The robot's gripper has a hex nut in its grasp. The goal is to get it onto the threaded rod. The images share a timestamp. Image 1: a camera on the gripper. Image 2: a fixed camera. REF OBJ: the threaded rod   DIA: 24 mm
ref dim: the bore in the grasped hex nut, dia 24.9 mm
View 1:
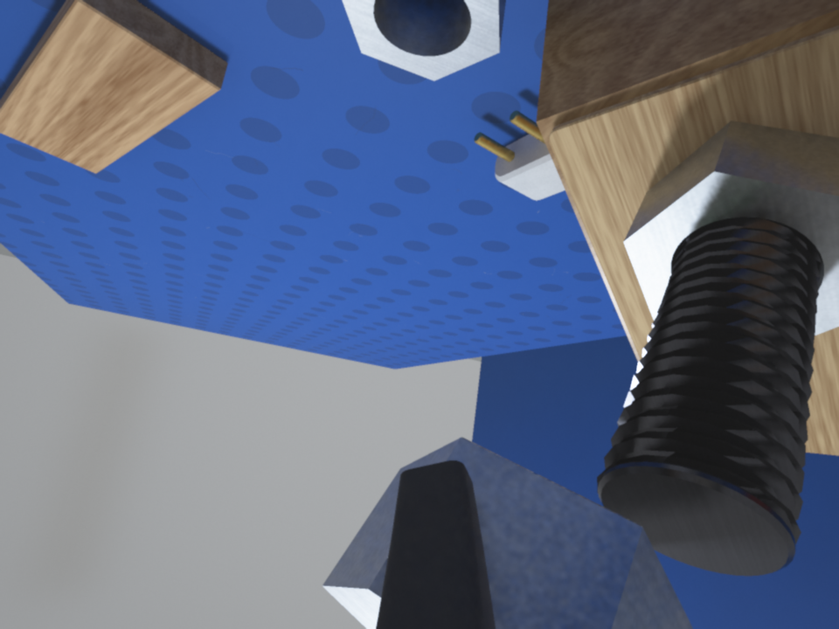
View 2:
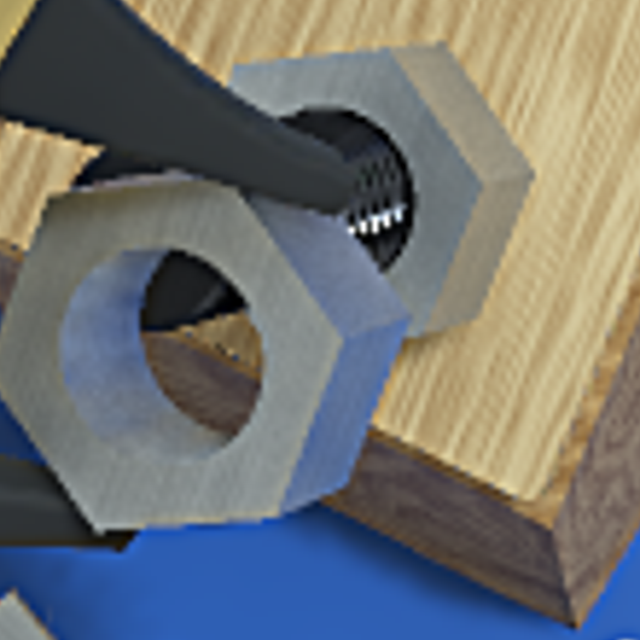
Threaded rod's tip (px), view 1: (685, 526)
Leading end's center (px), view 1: (530, 537)
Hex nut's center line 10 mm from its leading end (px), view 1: (500, 604)
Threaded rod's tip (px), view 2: (144, 235)
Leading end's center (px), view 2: (237, 330)
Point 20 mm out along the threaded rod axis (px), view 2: (66, 251)
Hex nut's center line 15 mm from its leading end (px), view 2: (182, 349)
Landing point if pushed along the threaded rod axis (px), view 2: (267, 323)
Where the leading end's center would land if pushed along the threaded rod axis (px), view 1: (550, 487)

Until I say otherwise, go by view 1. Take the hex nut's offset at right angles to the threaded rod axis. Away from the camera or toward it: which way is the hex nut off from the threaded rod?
away

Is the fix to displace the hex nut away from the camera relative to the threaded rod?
No

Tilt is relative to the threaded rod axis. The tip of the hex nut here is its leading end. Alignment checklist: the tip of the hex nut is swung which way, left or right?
right

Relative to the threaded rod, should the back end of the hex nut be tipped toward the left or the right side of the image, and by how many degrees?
Toward the right side, 2 degrees

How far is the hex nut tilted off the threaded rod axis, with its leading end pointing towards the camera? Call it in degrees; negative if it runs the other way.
-1

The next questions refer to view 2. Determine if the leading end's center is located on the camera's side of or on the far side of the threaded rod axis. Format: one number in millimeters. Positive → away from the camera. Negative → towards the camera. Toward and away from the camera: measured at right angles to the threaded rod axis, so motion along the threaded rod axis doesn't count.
-13

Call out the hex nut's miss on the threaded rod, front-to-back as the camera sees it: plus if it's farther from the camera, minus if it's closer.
-13 mm
